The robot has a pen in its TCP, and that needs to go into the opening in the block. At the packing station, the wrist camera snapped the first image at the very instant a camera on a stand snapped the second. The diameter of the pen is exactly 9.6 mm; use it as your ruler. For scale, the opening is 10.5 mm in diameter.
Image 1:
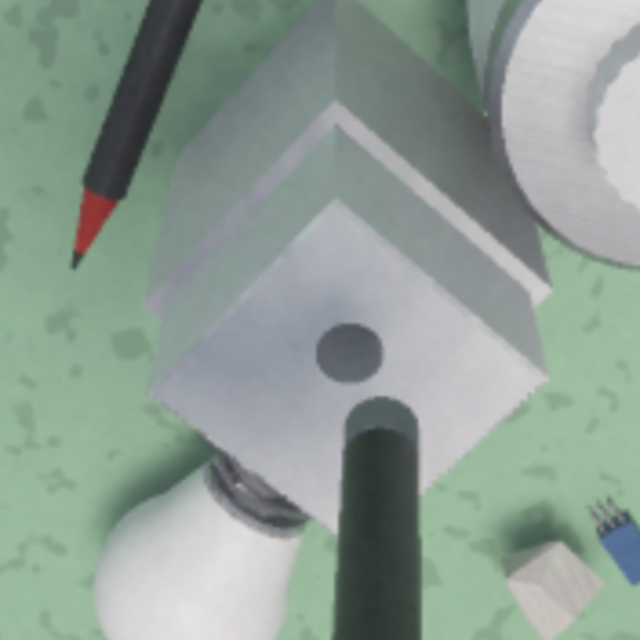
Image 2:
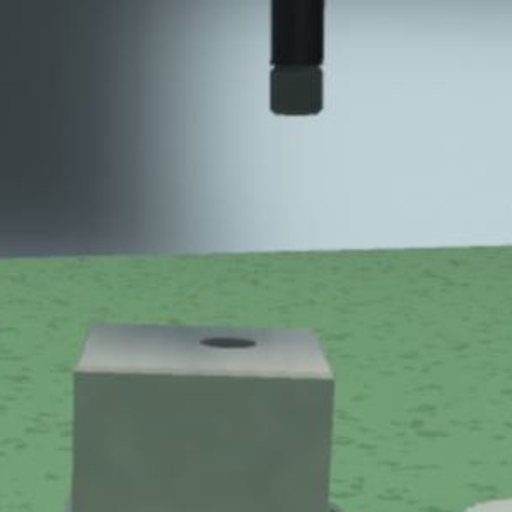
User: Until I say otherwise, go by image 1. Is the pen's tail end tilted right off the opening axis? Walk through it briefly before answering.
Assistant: Leading end at (381, 425)
30 mm back along its center line: (378, 560)
If it were straight, that would be at (387, 558)
The difference has a component of 8.4 px left
At about 8.87 px/mm, that's 8.4 / 8.87 = 0.9 mm
Its tail end leans asin(0.9 / 30) = 2° that way, so its leading end points right
So: no
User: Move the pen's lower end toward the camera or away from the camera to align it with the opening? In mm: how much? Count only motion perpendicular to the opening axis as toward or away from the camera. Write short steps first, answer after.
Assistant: Image 1: leading end at (381, 425), opening at (349, 354)
Image 2: leading end at (296, 115), opening at (228, 343)
Let g be the gap along the axis, d the offset away from image 1's camera, and s the offset to the right in image 1
s ≈ 4.2 mm
In image 1 it looks 9.2 mm out along the axis: 0.46 g + 0.89 d - 0.02 s = 9.2
In image 2 it looks 41.4 mm out along the axis: 0.98 g - 0.13 d - 0.13 s = 41.4
Solving: g = 41.4 mm, d = -10.9 mm
So: away, 10.9 mm
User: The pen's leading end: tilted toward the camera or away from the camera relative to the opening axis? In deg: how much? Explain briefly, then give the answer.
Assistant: If it were straight, the pen would be seen about 30° from end-on
It's seen about 30° from end-on
Its tail end leans 30 - 30 = 0°
So: 0°
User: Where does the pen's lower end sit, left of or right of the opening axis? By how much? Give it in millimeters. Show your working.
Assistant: Leading end at (381, 425), opening at (349, 354)
Gap along the axis ≈ 41.2 mm
Pushed straight in, it lands at (376, 287)
Its miss has a component of 27.8 px right
Scale that way ≈ 6.61 px/mm
Offset = 27.8 / 6.61 = 4.2 mm
So: right, 4.2 mm
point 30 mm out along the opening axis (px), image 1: (350, 455)
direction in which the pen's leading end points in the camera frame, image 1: [0.01, -0.51, 0.86]
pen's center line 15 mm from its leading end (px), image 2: (297, 29)
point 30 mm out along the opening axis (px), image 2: (234, 178)
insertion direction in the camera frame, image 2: [-0.02, 0.98, 0.22]
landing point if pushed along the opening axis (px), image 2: (286, 340)
